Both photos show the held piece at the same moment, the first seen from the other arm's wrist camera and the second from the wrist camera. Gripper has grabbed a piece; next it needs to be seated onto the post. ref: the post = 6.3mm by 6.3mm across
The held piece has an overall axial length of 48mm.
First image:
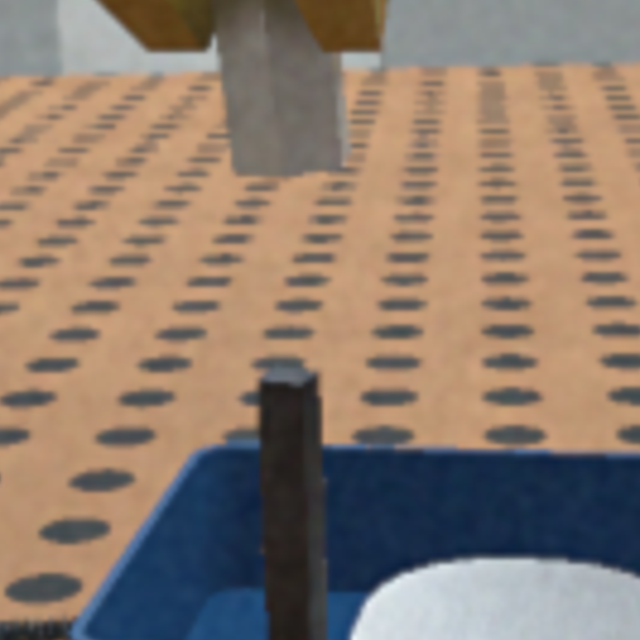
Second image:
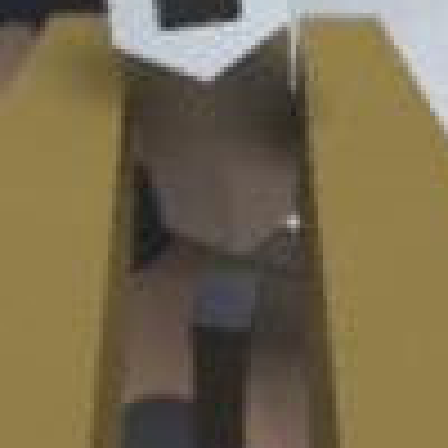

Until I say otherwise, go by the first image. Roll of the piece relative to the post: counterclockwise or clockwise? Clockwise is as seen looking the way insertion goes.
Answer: counterclockwise
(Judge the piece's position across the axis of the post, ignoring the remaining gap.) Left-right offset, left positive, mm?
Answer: -1.4 mm
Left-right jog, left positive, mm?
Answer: 1.4 mm
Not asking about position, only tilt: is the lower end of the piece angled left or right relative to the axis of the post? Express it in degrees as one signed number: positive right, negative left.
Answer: 5
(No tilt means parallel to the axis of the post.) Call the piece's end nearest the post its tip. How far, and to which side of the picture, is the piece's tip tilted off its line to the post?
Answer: 5° to the right
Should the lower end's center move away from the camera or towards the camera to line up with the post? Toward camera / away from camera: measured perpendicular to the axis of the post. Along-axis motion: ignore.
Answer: towards
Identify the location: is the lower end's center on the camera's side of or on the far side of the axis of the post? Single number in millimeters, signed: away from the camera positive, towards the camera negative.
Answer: 3.2
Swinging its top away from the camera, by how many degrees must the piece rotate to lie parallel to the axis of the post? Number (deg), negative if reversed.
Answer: 2
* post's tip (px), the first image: (288, 374)
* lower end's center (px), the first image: (292, 164)
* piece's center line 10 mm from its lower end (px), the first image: (283, 83)
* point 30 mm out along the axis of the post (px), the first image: (280, 137)
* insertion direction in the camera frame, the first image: [0.03, 0.94, 0.33]
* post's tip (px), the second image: (223, 298)
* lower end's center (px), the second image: (230, 180)
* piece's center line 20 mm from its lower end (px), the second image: (217, 111)
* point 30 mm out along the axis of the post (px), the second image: (225, 199)
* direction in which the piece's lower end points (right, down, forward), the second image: [0.06, 0.34, 0.94]
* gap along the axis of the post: 26.1 mm
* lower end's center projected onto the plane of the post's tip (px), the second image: (227, 268)
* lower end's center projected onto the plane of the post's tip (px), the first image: (299, 367)
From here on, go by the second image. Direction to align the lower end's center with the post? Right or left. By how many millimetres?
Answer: left, 0.4 mm
